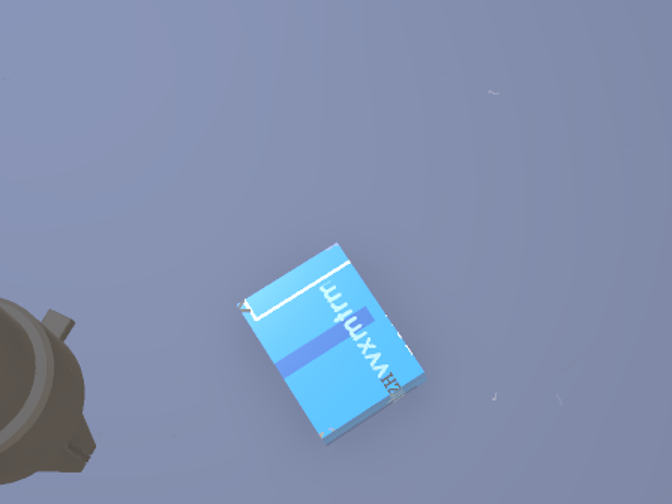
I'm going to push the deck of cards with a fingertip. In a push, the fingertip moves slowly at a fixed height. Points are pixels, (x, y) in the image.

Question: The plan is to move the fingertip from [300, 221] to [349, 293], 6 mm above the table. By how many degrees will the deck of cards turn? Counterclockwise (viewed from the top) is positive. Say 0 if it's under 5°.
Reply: -17

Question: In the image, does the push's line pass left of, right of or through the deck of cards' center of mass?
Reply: Right of it

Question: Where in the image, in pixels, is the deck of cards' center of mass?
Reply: [332, 342]

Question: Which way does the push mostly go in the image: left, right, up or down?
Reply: down
